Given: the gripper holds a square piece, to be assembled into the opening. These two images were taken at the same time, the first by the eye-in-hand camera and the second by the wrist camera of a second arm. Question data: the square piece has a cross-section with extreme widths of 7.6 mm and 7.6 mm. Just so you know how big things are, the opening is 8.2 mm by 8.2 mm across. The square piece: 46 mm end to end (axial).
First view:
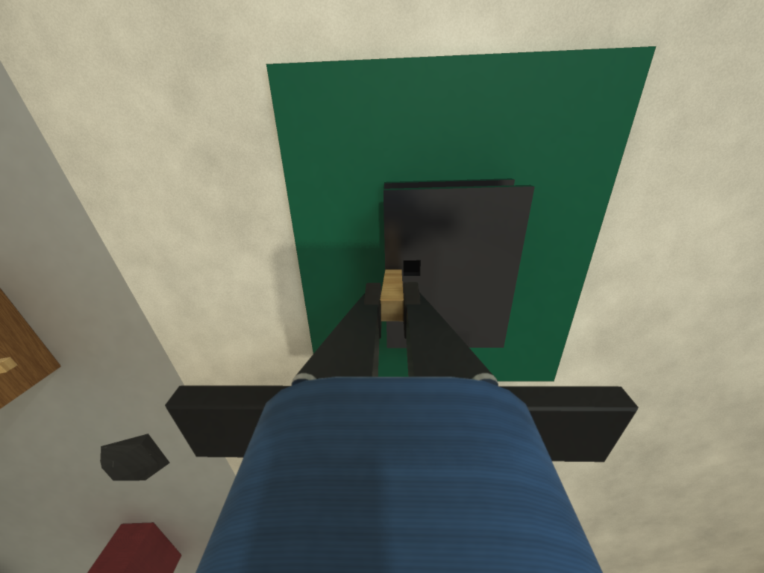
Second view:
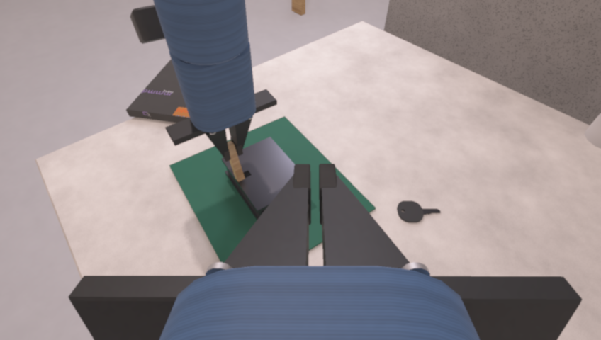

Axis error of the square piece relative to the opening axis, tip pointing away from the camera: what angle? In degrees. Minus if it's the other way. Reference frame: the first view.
11
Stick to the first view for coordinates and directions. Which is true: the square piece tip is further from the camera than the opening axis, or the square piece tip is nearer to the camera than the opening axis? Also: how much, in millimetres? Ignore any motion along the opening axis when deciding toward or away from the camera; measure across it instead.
2.8 mm further
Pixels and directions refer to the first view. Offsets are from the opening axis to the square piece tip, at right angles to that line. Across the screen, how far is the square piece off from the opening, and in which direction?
9.1 mm to the left
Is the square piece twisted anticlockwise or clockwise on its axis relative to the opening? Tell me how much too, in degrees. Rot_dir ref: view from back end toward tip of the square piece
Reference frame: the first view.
0°
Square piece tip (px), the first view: x=393, y=277
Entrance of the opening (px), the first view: x=411, y=268
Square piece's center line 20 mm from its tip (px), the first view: x=392, y=289
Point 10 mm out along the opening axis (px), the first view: x=413, y=277
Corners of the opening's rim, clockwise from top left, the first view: x=403, y=260, x=420, y=260, x=420, y=275, x=403, y=276
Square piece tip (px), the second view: x=240, y=178
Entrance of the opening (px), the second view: x=246, y=174
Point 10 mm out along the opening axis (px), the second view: x=245, y=167
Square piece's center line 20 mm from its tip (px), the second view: x=235, y=163
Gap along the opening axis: 2.2 mm
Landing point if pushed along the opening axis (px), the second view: x=240, y=179
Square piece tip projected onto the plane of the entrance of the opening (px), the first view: x=393, y=275
